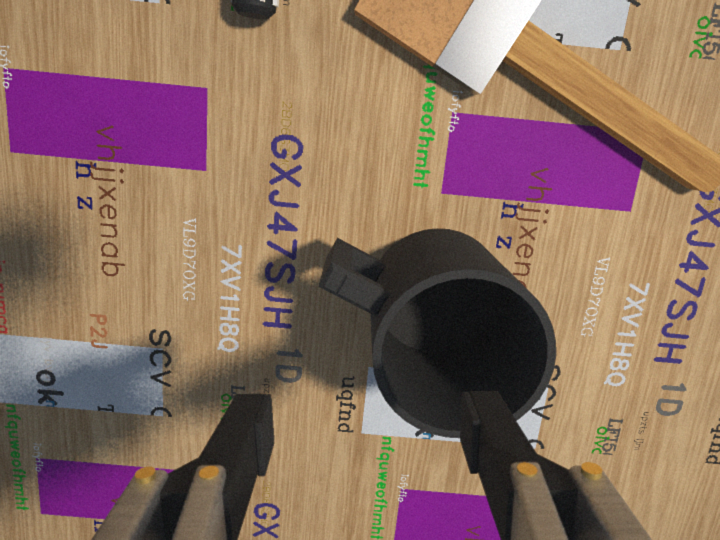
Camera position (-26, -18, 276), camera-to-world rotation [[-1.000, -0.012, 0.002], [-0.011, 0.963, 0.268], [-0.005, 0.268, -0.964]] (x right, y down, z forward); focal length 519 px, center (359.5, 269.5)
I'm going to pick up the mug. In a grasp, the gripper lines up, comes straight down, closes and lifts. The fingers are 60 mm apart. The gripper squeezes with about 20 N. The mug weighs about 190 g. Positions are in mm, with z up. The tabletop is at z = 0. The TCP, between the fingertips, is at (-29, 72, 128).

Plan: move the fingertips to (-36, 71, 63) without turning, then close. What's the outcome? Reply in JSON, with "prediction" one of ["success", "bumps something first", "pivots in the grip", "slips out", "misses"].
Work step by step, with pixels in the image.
Open fingertips: (314, 335) and (450, 333)
Their height above the table: 63 mm
Way in: clear.
The fingers overlap it by 21 mm from their tips.
Width at the pads: 4 mm
Once gripped, the pads press on it about 10° from head-on.
Weight: about 190 g
Center of mass: (435, 310), 29 mm horizontally from the middle of where it's gripped
The pads can hold that.
Answer: {"prediction": "success"}
